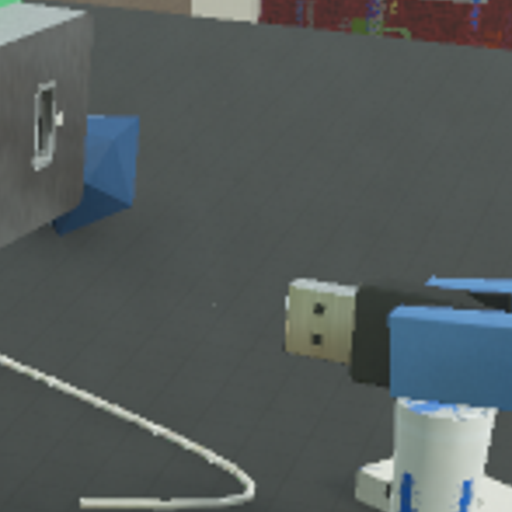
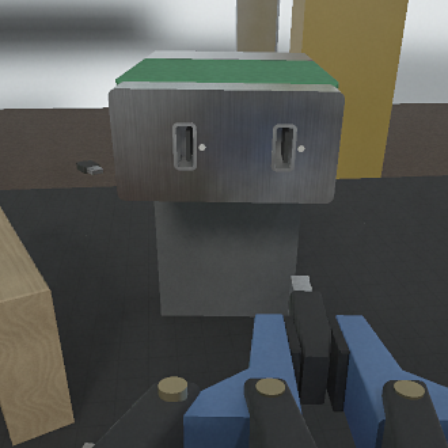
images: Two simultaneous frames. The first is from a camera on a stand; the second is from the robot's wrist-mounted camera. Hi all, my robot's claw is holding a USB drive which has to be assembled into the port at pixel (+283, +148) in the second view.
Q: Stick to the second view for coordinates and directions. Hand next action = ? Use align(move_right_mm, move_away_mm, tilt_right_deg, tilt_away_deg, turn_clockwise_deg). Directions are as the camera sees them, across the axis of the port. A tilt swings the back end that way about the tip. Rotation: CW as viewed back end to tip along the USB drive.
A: align(6.2, -24.8, 0, 1, 0)
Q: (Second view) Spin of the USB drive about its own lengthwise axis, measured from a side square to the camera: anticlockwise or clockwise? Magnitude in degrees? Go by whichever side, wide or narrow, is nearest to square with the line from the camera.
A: 14° clockwise
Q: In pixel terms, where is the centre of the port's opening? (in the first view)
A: (45,125)
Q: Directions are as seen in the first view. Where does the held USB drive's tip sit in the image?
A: (290,314)
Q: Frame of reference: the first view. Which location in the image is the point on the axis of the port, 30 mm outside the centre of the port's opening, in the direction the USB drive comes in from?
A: (206,153)
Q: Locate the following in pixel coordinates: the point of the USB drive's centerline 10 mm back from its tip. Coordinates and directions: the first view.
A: (347,325)
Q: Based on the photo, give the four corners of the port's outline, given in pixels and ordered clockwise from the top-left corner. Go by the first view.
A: (40,92), (53,86), (49,158), (36,164)
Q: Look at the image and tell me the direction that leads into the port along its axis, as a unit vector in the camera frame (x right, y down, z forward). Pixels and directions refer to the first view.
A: [-0.89, -0.20, 0.42]
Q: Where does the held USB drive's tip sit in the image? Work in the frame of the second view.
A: (297,295)
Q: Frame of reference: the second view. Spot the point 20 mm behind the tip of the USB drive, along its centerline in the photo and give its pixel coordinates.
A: (306,340)
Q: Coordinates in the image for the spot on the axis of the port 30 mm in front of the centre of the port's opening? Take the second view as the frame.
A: (293,178)
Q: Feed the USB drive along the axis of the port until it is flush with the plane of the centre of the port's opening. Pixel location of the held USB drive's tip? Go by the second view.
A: (282,223)
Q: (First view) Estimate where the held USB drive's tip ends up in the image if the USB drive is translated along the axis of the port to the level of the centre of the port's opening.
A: (40,265)
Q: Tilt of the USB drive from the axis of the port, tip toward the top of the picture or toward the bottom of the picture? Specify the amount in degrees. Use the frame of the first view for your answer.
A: 1° down
